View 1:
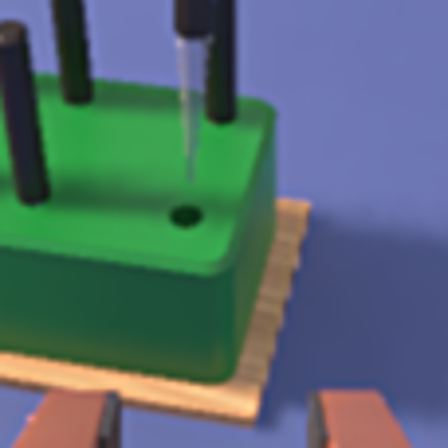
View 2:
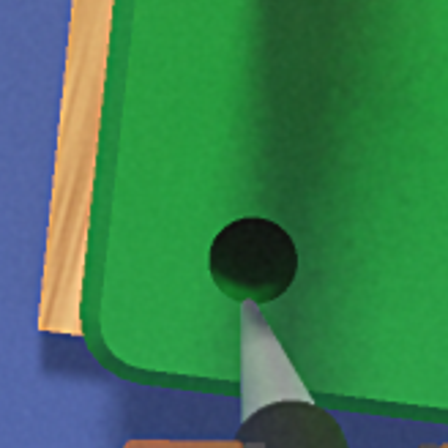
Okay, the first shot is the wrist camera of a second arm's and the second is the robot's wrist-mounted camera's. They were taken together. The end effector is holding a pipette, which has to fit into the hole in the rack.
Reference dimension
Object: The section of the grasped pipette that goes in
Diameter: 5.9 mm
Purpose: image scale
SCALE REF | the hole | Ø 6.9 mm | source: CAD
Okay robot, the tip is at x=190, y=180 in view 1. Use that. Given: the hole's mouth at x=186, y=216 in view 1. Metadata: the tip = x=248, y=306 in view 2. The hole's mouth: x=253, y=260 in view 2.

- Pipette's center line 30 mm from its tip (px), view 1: x=193, y=48
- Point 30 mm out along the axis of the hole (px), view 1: x=180, y=101
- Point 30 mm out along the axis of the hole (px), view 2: x=238, y=359
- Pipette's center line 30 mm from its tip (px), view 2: x=283, y=434
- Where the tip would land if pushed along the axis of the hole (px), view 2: x=253, y=276
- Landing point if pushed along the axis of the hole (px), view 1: x=192, y=217

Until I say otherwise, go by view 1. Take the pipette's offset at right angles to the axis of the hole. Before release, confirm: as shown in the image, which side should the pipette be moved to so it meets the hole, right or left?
Left

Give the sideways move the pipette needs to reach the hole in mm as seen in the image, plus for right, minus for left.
-1.2 mm

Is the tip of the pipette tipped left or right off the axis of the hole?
Left

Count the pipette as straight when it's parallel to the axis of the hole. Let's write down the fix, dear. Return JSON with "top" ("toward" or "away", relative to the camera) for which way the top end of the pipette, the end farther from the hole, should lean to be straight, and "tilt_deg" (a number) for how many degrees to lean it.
{"top": "toward", "tilt_deg": 6}

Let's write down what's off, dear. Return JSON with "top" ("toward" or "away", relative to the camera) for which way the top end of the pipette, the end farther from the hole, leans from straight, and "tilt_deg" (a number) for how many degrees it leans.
{"top": "away", "tilt_deg": 6}
